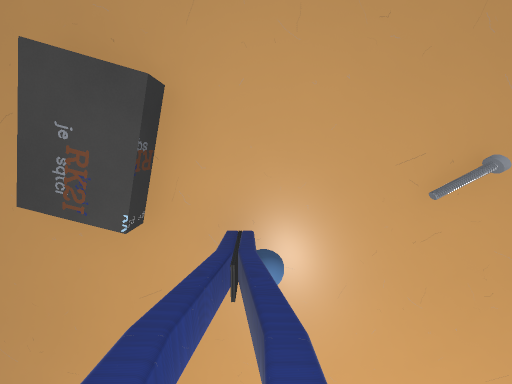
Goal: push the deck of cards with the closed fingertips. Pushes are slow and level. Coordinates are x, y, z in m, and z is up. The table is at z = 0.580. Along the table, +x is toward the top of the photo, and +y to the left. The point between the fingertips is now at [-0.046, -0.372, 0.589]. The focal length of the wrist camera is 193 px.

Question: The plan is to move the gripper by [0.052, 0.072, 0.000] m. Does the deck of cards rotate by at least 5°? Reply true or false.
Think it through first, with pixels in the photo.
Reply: The push goes from [240, 244] to [122, 167].
In the photo, it goes mostly left.
The center of mass is at [91, 145].
The push's line passes through the center of mass.
Pushing left, through the center of mass, slides it with almost no turn.
Answer: false

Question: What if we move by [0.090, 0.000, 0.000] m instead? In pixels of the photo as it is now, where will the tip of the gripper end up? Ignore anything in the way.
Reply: [237, 101]

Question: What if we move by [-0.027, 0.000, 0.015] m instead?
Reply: [238, 296]

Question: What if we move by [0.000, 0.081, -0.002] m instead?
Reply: [123, 242]

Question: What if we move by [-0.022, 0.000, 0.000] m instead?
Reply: [240, 274]

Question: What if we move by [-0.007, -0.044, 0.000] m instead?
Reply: [305, 254]
